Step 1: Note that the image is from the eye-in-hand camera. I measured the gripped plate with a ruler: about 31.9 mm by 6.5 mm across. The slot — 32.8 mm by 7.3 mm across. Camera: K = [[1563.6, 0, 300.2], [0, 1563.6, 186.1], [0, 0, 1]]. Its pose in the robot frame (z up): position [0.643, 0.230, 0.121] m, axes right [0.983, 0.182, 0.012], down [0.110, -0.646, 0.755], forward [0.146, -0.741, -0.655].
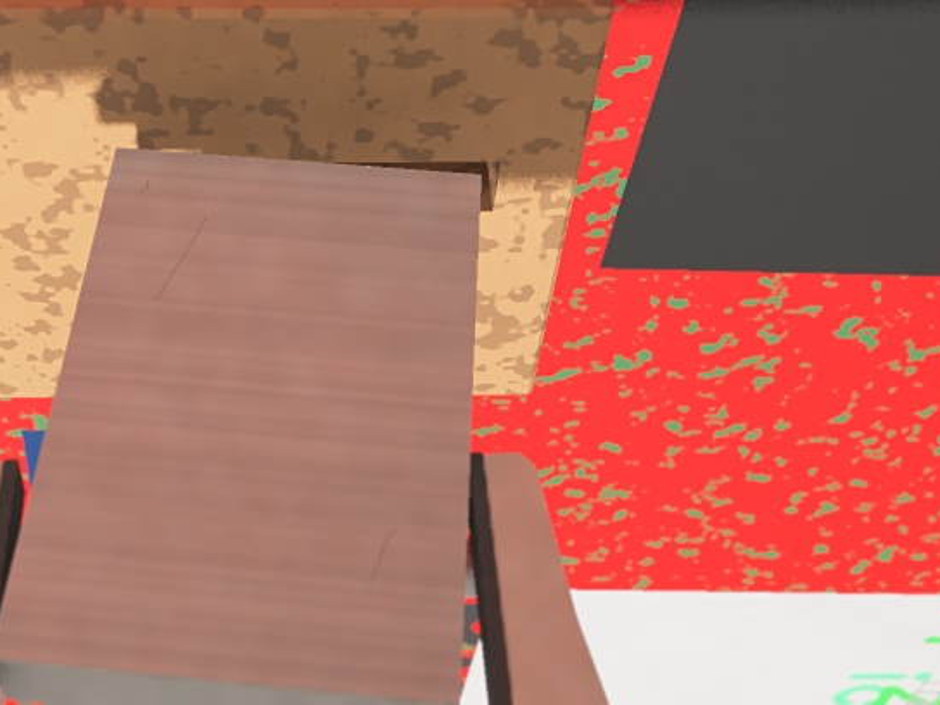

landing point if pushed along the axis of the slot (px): (296, 127)
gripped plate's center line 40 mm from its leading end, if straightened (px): (303, 604)
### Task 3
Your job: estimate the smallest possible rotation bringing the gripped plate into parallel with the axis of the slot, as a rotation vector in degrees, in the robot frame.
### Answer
[-1, 7, 0]
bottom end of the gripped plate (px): (297, 184)
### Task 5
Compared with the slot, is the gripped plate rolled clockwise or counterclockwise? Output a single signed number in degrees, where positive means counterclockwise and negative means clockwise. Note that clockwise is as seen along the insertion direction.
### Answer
1
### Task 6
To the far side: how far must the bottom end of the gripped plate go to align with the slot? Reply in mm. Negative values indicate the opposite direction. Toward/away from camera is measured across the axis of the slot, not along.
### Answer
8.6
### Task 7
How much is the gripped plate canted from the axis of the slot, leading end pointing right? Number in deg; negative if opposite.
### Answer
7
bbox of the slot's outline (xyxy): [151, 161, 500, 213]
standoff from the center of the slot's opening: 6.9 mm
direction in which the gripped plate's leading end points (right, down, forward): [0.11, -0.75, 0.65]
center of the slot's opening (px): (325, 187)
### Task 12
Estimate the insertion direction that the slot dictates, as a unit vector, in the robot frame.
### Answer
[0.00, 0.00, -1.00]
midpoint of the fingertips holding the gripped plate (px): (244, 470)
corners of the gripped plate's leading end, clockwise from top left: (116, 145), (481, 172), (475, 221), (123, 194)
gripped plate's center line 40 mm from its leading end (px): (238, 600)
